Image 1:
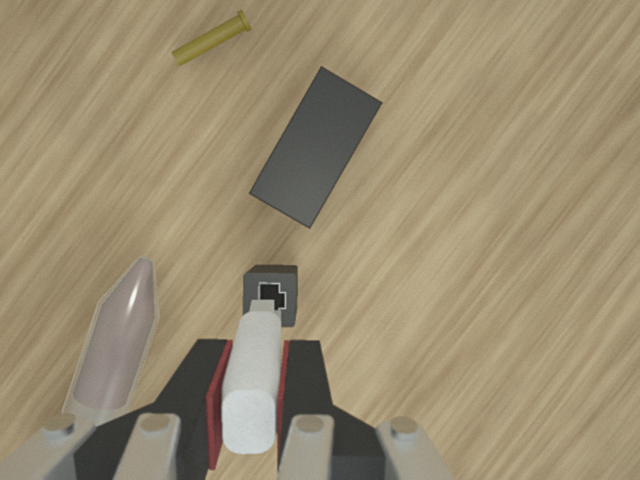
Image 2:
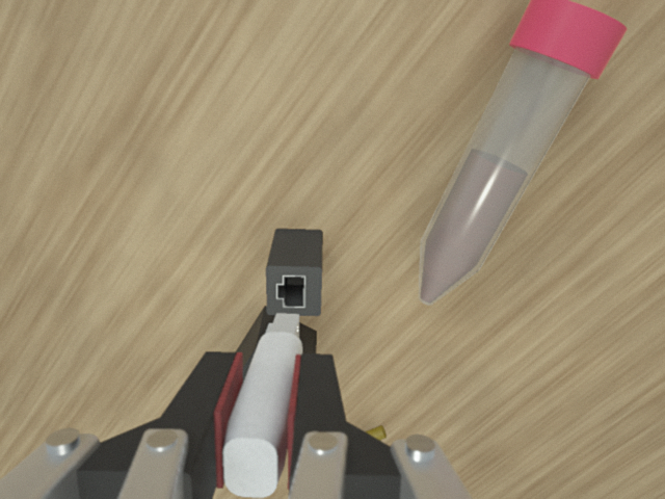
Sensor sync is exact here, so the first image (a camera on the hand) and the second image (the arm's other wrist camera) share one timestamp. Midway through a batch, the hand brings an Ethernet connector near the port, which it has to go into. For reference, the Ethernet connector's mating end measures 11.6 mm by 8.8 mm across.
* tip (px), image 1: (263, 317)
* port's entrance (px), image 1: (269, 300)
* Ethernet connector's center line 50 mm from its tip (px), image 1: (250, 407)
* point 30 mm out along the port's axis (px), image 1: (260, 318)
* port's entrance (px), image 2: (293, 291)
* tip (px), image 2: (287, 331)
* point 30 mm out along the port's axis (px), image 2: (287, 346)
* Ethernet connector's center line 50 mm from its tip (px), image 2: (255, 449)
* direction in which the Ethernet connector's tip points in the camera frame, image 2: [0.04, -0.30, 0.95]
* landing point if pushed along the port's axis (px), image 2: (293, 288)
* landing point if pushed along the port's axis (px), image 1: (269, 303)
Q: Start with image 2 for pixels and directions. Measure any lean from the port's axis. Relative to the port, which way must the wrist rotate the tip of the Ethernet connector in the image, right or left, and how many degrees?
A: Left, 4 degrees
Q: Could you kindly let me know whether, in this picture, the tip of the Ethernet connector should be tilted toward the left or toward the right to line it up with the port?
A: The tip should be tilted toward the left.
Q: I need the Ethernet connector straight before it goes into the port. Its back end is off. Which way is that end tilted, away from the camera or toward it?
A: Toward the camera.
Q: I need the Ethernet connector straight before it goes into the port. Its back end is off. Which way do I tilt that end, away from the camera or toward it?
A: Away from the camera.
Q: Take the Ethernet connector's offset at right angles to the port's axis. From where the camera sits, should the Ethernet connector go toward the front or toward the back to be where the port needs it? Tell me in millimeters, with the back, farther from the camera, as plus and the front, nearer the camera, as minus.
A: +1.1 mm
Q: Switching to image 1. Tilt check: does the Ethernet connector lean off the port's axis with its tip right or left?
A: left
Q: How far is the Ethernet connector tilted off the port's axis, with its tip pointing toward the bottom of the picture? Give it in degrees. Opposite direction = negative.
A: -9
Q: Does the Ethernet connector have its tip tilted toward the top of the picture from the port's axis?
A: yes
